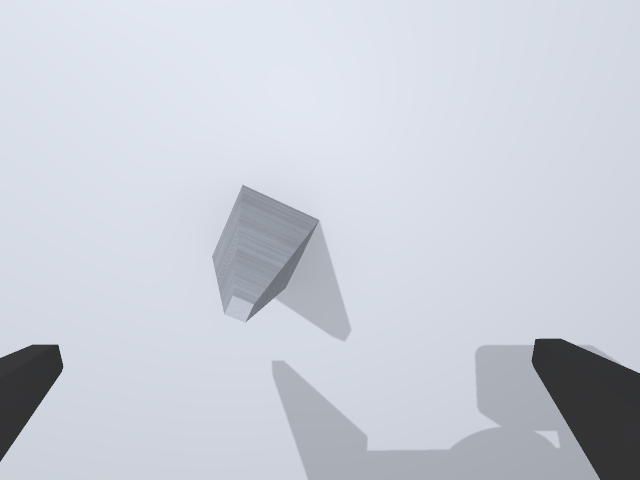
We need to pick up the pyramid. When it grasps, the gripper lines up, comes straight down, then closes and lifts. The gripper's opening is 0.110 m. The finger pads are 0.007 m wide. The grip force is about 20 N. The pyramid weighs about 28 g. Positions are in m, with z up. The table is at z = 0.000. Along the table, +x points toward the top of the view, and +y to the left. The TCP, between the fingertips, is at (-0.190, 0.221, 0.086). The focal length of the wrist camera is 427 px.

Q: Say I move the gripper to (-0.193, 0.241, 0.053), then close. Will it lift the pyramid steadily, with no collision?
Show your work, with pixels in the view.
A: Open fingertips: (59, 304) and (416, 300)
Their height above the table: 0.053 m
Way in: clear.
The fingers overlap it by 0.010 m from their tips.
Width at the pads: 0.012 m
Once gripped, the pads press on it about 20° from head-on.
Weight: about 28 g
Center of mass: (259, 254), 0.003 m horizontally from the middle of where it's gripped
The pads can hold that.
Answer: Yes.
